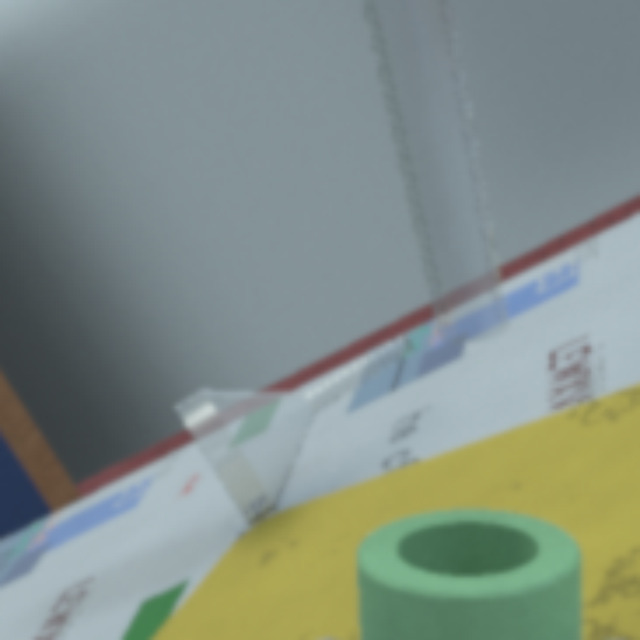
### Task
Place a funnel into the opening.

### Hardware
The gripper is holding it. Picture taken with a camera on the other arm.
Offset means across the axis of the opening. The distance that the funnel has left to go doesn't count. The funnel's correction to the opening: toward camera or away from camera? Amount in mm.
Away from camera, 1.6 mm.

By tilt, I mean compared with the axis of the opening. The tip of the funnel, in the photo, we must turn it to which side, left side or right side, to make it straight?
left

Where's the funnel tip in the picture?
(474, 331)

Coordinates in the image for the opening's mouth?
(467, 548)

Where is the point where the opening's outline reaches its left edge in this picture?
(396, 548)

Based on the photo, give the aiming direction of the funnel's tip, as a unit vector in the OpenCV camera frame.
[0.24, 0.93, 0.29]

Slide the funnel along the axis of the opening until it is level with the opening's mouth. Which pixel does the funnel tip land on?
(479, 554)
